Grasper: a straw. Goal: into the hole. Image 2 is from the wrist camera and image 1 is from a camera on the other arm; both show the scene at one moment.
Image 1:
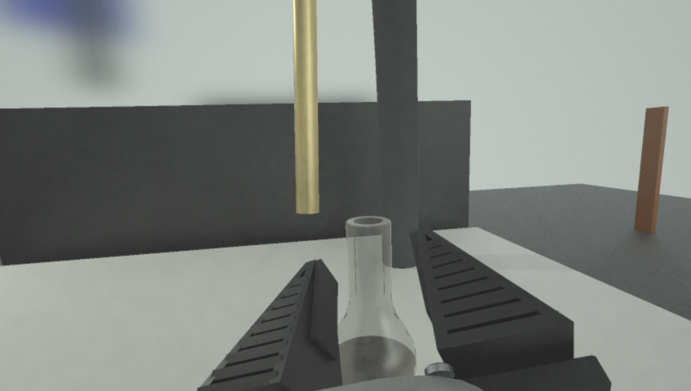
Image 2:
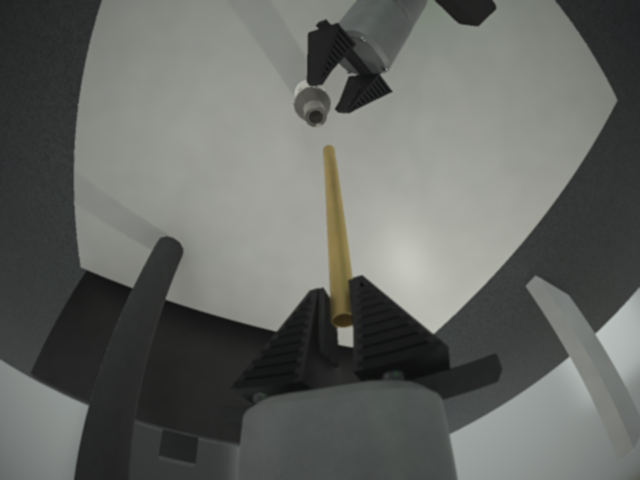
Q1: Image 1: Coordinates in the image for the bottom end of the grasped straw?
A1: [307, 212]

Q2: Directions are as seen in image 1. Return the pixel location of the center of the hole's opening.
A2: [368, 220]

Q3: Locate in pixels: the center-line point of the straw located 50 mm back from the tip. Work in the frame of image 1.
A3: [305, 94]

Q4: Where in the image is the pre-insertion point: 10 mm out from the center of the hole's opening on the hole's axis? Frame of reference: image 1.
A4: [367, 195]

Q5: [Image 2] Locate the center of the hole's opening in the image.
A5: [315, 117]

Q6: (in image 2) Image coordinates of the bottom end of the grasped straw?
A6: [328, 150]

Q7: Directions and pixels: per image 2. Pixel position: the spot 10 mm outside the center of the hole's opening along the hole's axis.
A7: [316, 119]

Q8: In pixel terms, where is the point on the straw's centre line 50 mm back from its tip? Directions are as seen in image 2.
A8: [331, 176]

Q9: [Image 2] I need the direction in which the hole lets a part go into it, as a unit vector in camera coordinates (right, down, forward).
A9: [-0.07, -0.60, 0.80]

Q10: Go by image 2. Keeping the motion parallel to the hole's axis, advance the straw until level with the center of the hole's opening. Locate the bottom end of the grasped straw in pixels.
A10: [328, 150]

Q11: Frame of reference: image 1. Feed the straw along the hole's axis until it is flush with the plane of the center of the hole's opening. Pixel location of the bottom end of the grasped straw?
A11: [307, 213]

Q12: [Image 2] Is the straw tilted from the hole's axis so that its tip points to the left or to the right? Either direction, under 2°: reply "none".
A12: Right

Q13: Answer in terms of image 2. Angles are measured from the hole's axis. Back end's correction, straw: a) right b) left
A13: a

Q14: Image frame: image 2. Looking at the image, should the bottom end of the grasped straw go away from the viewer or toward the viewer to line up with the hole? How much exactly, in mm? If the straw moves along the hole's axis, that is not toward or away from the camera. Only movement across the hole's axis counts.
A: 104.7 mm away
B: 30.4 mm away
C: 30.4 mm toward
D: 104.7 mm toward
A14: C

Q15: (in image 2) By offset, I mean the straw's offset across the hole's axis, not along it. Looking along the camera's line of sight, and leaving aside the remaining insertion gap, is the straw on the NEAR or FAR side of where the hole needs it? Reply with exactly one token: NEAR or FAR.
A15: FAR

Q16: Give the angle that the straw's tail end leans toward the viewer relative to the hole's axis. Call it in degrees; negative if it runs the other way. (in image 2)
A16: -0.8

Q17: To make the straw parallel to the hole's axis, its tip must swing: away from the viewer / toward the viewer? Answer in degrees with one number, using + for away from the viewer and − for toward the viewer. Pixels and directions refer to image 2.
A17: +0.8

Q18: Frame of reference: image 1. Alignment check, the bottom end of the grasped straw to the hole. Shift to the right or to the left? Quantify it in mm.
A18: Right, 24.6 mm

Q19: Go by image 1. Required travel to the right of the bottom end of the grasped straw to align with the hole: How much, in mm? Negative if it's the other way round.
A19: +24.6
